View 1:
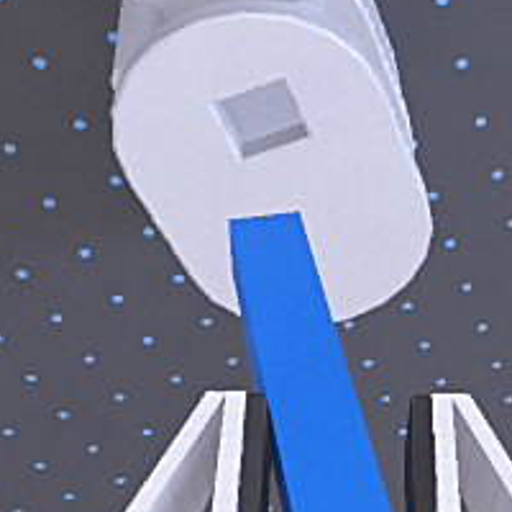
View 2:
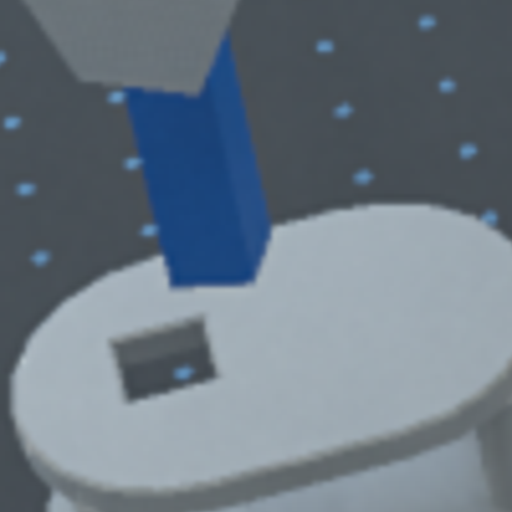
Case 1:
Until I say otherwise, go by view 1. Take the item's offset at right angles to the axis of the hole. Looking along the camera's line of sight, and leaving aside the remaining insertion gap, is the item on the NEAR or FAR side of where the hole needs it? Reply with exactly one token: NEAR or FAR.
FAR

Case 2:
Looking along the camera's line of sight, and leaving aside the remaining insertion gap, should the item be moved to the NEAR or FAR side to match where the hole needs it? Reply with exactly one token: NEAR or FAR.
NEAR

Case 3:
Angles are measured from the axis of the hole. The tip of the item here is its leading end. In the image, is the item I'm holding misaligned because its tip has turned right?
No

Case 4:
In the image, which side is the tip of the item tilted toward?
Left

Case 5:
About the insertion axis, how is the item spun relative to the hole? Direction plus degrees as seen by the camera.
CW 21°

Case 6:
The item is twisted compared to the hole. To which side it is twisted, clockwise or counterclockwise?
Clockwise

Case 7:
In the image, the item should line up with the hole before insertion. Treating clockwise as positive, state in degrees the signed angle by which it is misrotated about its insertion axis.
+21°

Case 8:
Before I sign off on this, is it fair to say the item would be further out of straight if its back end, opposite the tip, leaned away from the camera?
No
